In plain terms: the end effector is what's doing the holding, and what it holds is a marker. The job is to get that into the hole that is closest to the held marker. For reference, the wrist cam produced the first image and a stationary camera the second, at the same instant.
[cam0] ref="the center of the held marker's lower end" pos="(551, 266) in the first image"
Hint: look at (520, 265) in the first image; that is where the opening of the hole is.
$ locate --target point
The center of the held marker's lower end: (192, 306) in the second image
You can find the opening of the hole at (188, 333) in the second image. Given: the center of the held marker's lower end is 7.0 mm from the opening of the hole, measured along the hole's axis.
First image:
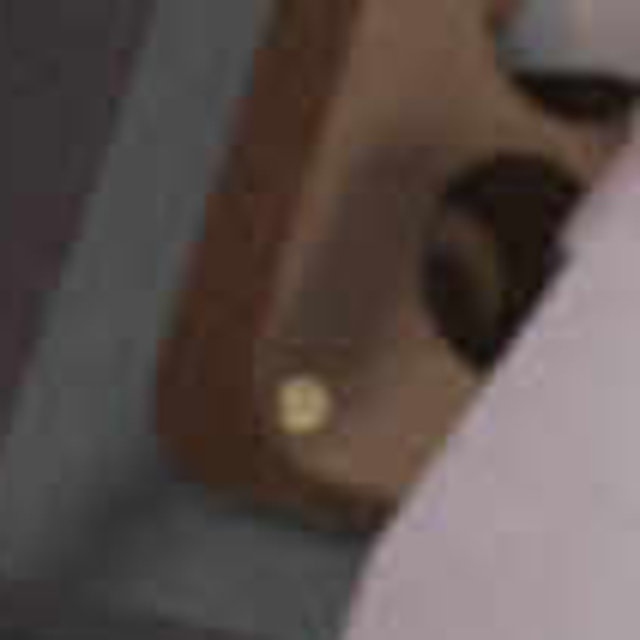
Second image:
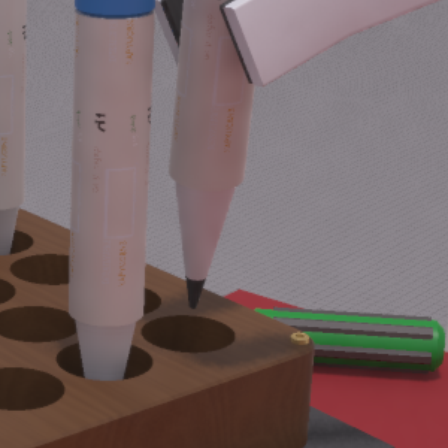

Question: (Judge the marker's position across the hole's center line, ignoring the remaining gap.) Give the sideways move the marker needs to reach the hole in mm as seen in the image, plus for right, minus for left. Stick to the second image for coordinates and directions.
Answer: -0.8 mm
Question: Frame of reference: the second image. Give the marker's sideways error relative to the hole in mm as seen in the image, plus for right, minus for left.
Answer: +0.8 mm
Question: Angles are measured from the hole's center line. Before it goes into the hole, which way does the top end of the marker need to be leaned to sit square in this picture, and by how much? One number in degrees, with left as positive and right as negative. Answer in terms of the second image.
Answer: 2.4°
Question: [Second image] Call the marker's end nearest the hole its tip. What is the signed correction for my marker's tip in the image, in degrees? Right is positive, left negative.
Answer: 2.4°
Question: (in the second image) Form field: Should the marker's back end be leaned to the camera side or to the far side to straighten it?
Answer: The back end should be leaned 9.6° to the far side.
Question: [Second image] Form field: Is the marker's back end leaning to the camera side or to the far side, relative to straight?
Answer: The back end leans 9.6° to the camera side.
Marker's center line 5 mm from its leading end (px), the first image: (572, 254)
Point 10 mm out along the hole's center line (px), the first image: (570, 253)
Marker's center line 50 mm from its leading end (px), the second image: (211, 126)
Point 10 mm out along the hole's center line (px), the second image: (189, 296)
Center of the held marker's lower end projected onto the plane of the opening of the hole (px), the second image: (191, 332)
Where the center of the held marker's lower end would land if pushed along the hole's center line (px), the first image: (516, 274)
